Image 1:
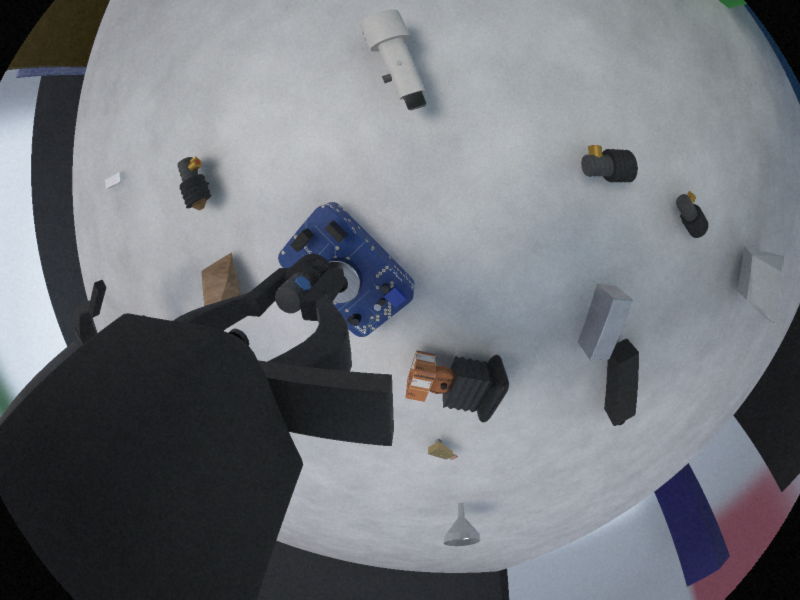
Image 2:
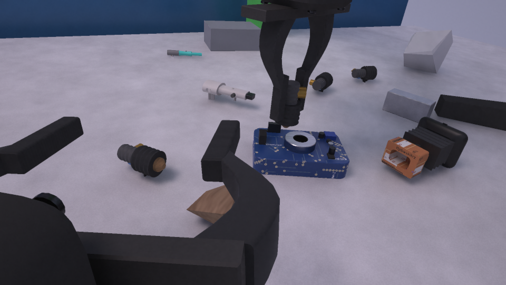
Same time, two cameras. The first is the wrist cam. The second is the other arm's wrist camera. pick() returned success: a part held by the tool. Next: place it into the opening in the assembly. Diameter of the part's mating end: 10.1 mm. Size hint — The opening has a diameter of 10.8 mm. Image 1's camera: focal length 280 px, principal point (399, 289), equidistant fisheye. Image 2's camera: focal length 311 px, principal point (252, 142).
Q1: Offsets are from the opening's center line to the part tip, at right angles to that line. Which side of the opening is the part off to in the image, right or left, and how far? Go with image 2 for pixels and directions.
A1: Left, 13.1 mm
